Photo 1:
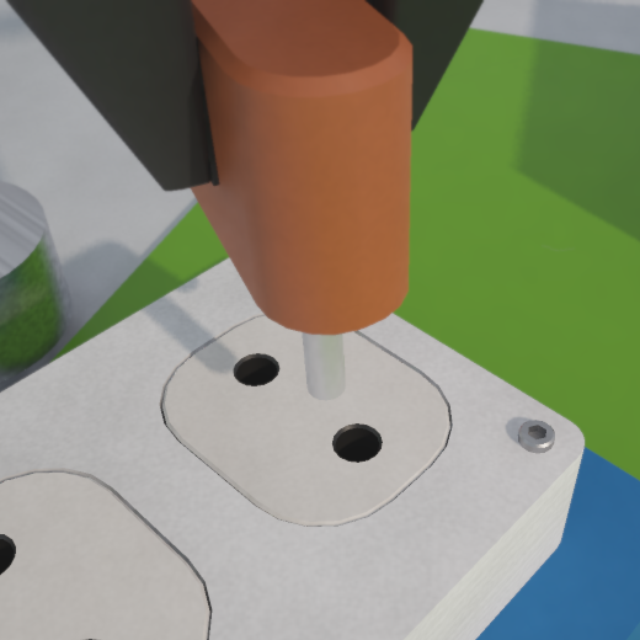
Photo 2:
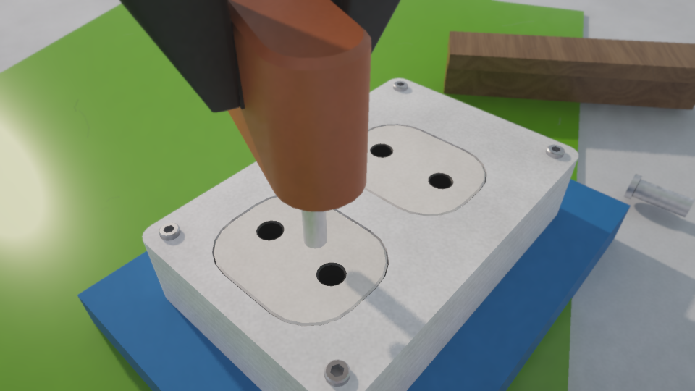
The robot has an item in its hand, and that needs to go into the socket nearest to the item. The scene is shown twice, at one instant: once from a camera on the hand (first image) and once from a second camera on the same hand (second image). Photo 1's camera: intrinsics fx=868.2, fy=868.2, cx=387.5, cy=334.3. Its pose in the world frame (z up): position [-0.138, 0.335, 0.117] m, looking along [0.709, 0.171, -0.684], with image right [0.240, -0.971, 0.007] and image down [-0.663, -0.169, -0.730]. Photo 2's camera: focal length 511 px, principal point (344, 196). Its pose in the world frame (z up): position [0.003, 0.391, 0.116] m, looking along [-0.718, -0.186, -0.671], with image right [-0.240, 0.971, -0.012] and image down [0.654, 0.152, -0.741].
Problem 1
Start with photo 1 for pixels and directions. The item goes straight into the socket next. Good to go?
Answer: Not yet. Turn the item 22.1° counterclockwise, as seen from its upper end. Then slide it straight in.
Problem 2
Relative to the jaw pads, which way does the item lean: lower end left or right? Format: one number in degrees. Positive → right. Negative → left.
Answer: 0.0
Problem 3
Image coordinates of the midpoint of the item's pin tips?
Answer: (296, 338)
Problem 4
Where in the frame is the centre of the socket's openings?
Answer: (304, 404)
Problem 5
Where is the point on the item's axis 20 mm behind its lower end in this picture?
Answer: (282, 199)
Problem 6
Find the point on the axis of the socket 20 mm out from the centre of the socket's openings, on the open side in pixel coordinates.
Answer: (294, 287)
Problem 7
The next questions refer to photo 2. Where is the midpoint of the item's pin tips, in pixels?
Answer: (296, 210)
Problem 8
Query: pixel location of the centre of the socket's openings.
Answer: (299, 251)
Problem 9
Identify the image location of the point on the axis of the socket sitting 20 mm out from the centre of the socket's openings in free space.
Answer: (292, 181)
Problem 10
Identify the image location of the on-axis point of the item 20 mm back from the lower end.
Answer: (289, 127)
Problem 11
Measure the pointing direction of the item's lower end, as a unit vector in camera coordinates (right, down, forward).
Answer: [0.00, 0.74, 0.68]
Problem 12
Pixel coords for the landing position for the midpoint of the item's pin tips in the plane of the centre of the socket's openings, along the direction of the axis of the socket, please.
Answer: (300, 250)
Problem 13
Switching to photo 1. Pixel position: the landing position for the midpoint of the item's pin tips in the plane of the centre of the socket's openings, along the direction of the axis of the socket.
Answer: (302, 405)
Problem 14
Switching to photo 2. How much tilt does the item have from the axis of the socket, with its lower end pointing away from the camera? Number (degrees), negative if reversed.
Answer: 0.6
